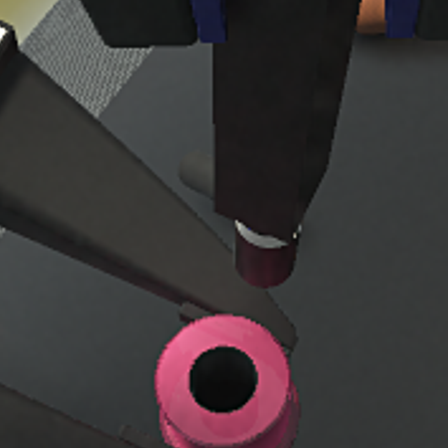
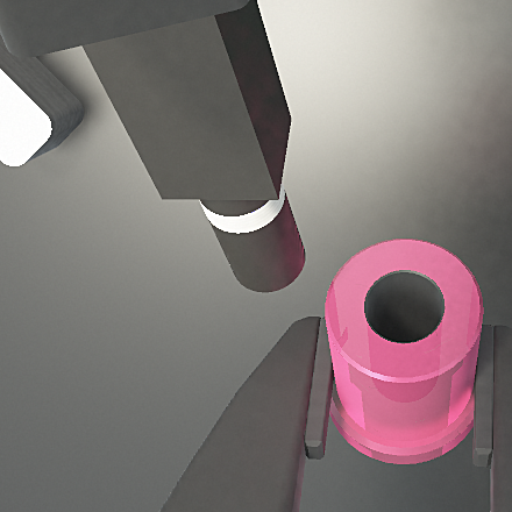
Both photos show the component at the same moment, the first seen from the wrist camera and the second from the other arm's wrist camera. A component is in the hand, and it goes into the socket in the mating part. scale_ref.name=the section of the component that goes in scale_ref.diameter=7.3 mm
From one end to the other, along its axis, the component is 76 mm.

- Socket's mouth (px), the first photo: (223, 379)
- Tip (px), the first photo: (264, 261)
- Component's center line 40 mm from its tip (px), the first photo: (284, 66)
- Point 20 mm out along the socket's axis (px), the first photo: (214, 336)
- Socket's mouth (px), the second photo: (404, 305)
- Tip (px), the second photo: (269, 261)
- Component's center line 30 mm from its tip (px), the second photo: (193, 69)
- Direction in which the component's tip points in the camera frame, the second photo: [0.04, 0.57, 0.82]
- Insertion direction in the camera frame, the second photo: [-0.04, 0.55, 0.83]
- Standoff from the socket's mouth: 9.4 mm
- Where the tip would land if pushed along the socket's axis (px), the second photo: (279, 302)
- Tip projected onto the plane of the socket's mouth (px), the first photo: (265, 285)
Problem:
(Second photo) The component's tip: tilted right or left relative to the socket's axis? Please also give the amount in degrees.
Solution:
Right, 4.5 deg
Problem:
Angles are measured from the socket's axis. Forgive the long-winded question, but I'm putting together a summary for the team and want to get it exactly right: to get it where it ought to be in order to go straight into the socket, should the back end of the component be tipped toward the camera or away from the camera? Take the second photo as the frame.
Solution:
Toward
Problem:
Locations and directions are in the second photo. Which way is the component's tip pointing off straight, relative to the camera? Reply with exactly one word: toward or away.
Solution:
toward
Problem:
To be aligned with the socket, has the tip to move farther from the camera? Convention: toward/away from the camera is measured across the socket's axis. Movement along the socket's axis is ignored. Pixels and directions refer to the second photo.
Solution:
No
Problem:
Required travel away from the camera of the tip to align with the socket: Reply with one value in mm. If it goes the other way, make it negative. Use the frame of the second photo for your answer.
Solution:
-2.5
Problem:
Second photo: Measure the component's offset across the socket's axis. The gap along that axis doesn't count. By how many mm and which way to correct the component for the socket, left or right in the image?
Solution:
13.2 mm right
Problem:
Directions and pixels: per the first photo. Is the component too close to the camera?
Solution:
No.
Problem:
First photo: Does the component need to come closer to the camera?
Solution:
Yes.
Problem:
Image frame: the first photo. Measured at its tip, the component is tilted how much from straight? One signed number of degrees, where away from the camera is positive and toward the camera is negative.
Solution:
-3.6°
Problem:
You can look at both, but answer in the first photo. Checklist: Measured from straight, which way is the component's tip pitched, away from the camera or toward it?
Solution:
The tip is pitched 3.6° toward the camera.
